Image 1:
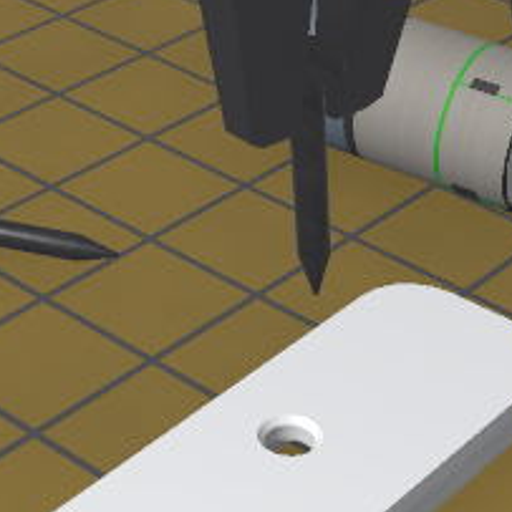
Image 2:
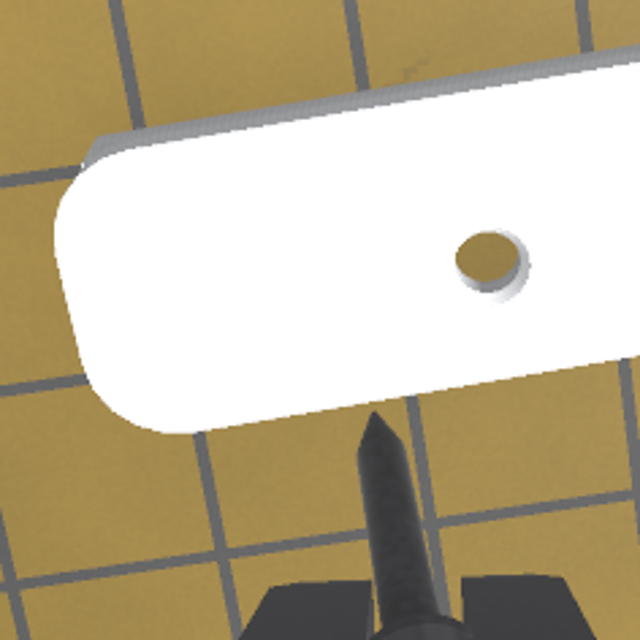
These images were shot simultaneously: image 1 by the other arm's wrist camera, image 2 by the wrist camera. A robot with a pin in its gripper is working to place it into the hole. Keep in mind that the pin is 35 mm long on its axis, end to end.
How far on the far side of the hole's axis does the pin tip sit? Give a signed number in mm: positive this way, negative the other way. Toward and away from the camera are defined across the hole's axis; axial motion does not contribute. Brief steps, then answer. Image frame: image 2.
Image 2: tip at [374, 414], hole at [488, 266]
Image 1: tip at [316, 293], hole at [290, 434]
Let g be the gap along the axis, d the offset away from image 2's camera, and s the offset to the right in image 2
s ≈ -12.0 mm
In image 2 it looks 11.9 mm out along the axis: 0.44 g + 0.9 d + 0.08 s = 11.9
In image 1 it looks 19.3 mm out along the axis: 0.78 g + 0.44 d - 0.45 s = 19.3
Solving: g = 13.5 mm, d = 7.7 mm
Final answer: 7.7
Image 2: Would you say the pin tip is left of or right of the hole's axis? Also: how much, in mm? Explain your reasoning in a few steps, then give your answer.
Tip at [374, 414], hole at [488, 266]
Gap along the axis ≈ 13.4 mm
Pushed straight in, it lands at [375, 343]
Its miss has a component of 116.3 px left
Scale that way ≈ 9.65 px/mm
Offset = 116.3 / 9.65 = 12.1 mm
Final answer: 12.1 mm left
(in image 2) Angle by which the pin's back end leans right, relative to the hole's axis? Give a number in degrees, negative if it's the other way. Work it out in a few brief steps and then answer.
Tip at [374, 414]
20 mm back along its center line: [397, 548]
If it were straight, that would be at [370, 549]
The difference has a component of 27.3 px right
At about 12.36 px/mm, that's 27.3 / 12.36 = 2.2 mm
Its back end leans asin(2.2 / 20) = 6° that way, so its tip points left
Final answer: 6
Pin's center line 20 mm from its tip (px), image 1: [309, 166]
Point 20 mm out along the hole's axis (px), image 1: [295, 311]
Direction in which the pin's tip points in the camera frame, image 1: [0.05, 0.65, 0.75]
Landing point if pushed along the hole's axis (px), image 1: [311, 373]
